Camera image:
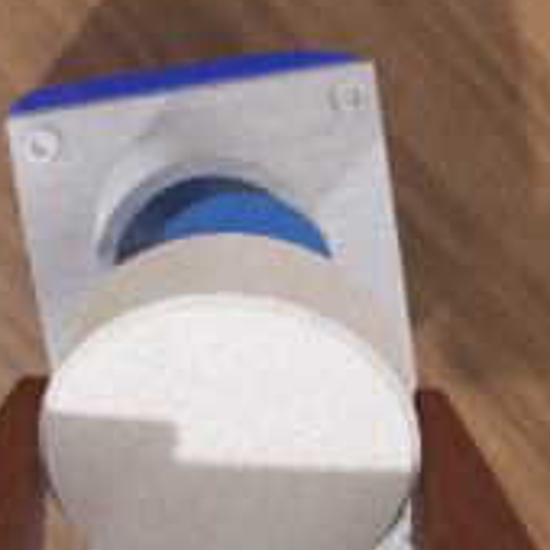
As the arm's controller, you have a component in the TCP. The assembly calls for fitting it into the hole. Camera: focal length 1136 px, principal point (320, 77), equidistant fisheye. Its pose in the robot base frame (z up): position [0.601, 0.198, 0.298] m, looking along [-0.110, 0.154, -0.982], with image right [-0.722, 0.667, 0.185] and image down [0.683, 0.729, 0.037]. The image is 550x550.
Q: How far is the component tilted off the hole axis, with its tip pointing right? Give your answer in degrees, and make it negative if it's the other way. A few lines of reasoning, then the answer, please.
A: Tip at (242, 278)
30 mm back along its center line: (232, 406)
If it were straight, that would be at (276, 338)
The difference has a component of 43.6 px left
At about 9.44 px/mm, that's 43.6 / 9.44 = 4.6 mm
Its rear end leans asin(4.6 / 30) = 9° that way, so its tip points right
=> +9
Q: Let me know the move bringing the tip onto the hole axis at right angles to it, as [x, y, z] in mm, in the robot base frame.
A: [3.1, -0.8, 0.0]
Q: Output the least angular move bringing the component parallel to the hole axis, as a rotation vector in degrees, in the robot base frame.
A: [5, -17, 0]
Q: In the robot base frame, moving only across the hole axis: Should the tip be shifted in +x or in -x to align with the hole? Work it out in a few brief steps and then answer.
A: Move right ≈ -2.8 mm, along [-0.73, 0.68, 0.00]
Move down in the image ≈ 1.5 mm, along [0.68, 0.73, 0.00]
x: -2.8 × -0.73 + 1.5 × 0.68 = 3.1 mm
=> +x
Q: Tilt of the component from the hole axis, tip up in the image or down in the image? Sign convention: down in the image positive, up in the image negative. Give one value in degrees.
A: -15
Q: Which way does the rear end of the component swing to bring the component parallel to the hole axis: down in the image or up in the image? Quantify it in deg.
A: 15° up
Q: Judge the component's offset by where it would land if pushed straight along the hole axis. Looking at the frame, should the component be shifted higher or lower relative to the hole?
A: Lower
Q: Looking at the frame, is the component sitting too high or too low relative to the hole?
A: Too high
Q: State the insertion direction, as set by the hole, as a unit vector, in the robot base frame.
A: [0.00, 0.00, -1.00]
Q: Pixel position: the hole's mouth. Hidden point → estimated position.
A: (213, 274)
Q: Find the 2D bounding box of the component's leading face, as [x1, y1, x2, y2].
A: [150, 193, 335, 357]
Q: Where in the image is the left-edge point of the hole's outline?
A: (113, 276)
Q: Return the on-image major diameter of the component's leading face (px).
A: 185
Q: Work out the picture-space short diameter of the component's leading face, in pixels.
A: 162
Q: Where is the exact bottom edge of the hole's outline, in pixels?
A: (215, 369)
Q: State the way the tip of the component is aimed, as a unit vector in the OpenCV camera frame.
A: [-0.03, -0.30, 0.95]
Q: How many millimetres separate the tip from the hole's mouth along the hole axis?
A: Unclear from nearly end-on: about 5 to 22 mm. A side view would help.
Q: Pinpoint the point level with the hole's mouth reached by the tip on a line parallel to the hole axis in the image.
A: (233, 263)
